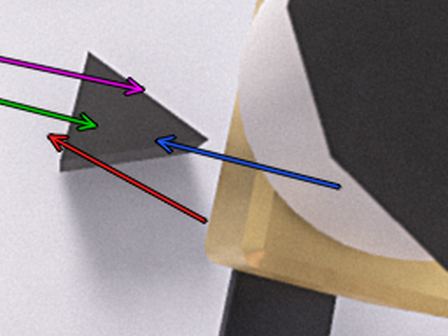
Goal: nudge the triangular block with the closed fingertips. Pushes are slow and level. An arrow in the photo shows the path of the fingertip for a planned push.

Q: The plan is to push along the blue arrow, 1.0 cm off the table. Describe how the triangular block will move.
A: It slides along with almost no turn.
